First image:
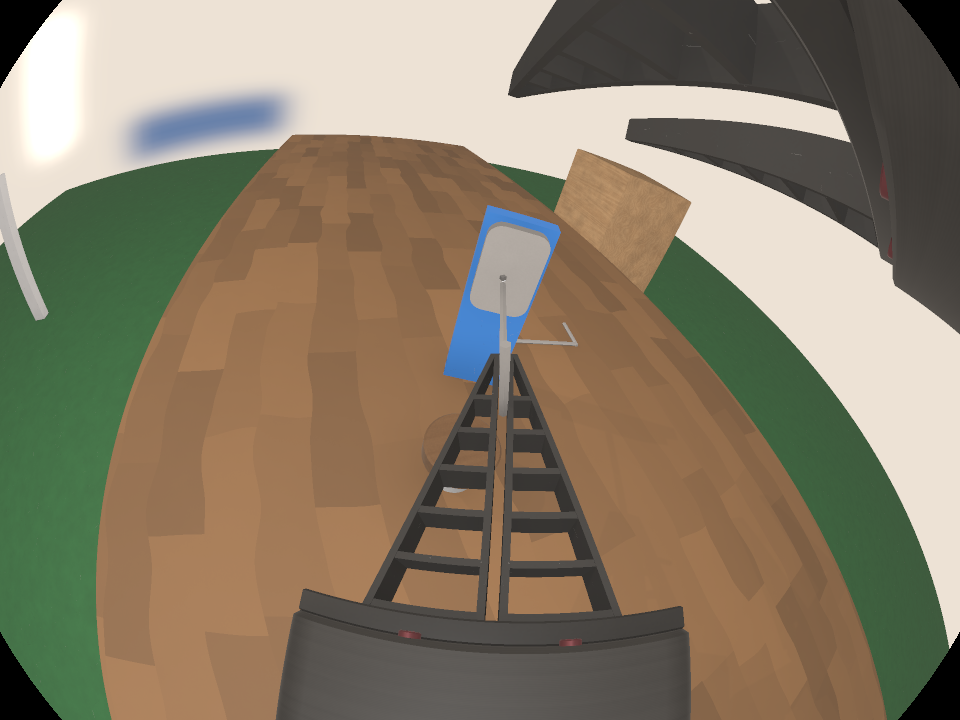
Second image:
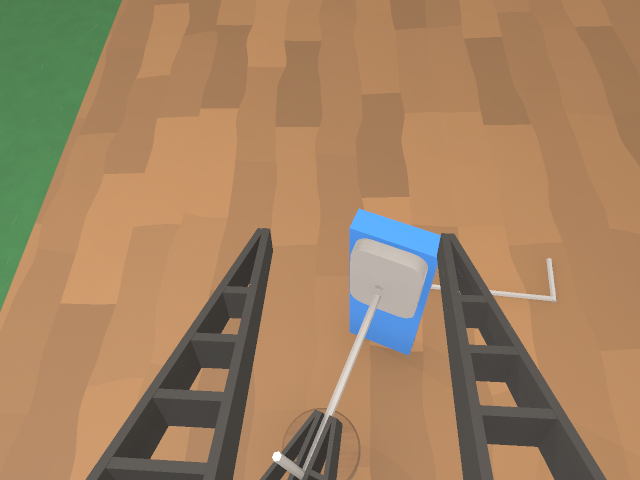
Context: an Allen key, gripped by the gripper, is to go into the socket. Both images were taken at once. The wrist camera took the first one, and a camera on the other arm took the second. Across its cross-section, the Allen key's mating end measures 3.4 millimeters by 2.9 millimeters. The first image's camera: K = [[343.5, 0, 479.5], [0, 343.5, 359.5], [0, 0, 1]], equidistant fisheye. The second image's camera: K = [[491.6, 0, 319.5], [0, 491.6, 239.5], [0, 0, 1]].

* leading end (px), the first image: (502, 284)
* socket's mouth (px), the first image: (503, 278)
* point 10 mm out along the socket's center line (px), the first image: (503, 288)
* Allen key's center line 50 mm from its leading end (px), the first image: (503, 348)
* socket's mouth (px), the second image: (378, 288)
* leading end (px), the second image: (377, 295)
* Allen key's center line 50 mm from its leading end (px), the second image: (335, 399)
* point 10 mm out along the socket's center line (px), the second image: (370, 306)
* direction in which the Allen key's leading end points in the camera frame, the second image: [0.40, -0.79, 0.47]
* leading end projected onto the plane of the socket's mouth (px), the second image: (379, 290)
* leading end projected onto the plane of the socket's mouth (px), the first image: (502, 282)
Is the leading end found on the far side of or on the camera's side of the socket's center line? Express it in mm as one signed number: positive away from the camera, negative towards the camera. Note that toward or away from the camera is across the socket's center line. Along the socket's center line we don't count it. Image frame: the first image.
2
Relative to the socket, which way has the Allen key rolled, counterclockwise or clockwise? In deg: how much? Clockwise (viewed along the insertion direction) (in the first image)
Unclear from this view: somewhere between 8° counterclockwise and 49° counterclockwise. A closer look or another angle would help.
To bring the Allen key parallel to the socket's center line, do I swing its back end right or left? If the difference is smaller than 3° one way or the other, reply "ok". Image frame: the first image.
ok
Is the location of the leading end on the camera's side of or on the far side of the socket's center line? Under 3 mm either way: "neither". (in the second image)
neither
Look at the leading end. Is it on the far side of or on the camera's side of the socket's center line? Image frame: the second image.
far side
